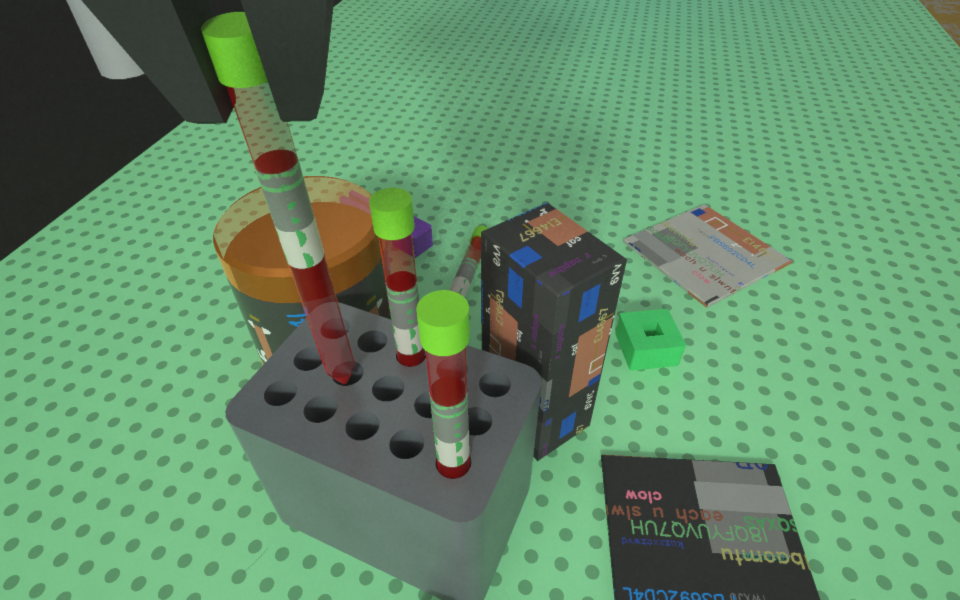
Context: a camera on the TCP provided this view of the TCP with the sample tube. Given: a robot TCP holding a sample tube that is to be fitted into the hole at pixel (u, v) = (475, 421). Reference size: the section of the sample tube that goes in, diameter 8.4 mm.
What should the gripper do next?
Swing the sample tube's back end 3.7 degrees farther from the camera, pivoting on its leading end. Shift the sample tube 34.5 mm right and 21.6 mm closer to the camera. Then guide it straight in.
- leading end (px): (344, 380)
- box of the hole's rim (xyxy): [458, 407, 492, 435]
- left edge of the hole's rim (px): (458, 424)
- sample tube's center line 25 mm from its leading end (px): (327, 326)
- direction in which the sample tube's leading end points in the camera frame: [0.01, 0.67, 0.74]
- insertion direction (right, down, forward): [0.01, 0.72, 0.69]
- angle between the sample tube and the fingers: 0.0 degrees
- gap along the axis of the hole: 0.2 mm
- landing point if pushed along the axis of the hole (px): (344, 381)
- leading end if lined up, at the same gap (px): (475, 420)
